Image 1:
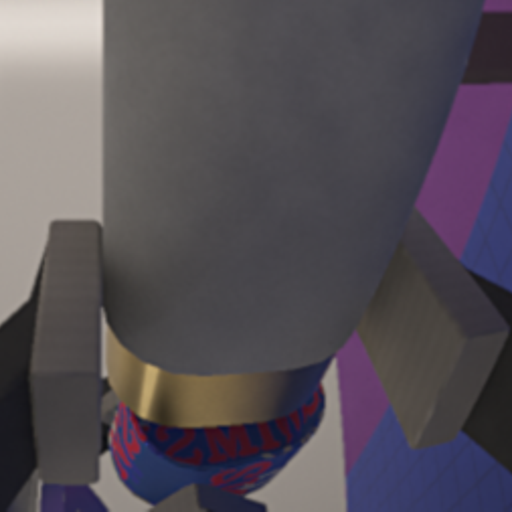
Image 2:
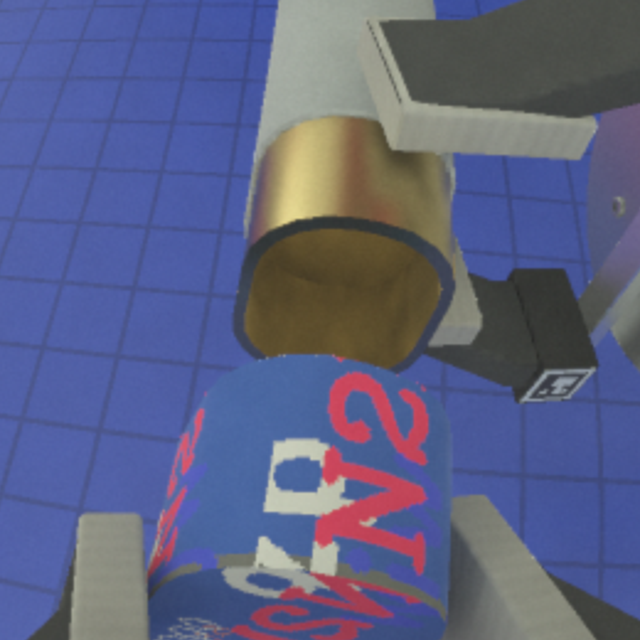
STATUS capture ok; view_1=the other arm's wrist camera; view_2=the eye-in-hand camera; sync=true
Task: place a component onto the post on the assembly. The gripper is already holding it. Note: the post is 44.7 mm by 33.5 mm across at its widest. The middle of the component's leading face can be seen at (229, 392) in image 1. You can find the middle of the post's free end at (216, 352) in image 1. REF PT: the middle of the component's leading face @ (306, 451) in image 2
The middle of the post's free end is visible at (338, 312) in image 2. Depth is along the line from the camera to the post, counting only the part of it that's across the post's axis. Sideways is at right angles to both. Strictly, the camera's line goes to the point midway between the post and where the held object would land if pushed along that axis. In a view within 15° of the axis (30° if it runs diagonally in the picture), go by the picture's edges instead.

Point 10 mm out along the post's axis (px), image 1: (209, 375)
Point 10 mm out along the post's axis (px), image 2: (333, 364)

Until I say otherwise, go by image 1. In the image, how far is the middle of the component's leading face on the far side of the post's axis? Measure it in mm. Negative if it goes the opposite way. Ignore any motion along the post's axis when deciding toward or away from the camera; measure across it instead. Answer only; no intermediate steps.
3.9

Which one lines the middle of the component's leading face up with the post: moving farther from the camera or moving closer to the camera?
Closer

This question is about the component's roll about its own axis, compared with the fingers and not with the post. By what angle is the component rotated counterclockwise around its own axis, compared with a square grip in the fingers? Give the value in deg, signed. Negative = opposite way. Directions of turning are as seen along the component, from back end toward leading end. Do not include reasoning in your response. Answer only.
-12
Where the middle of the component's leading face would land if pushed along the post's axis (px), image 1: (247, 343)
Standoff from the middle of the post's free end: 22.1 mm
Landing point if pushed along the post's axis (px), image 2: (320, 332)

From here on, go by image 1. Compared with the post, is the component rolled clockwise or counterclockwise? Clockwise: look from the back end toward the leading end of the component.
Clockwise

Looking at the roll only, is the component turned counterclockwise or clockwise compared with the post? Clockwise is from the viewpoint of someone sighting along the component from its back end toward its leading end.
Clockwise
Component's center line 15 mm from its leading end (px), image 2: (294, 540)
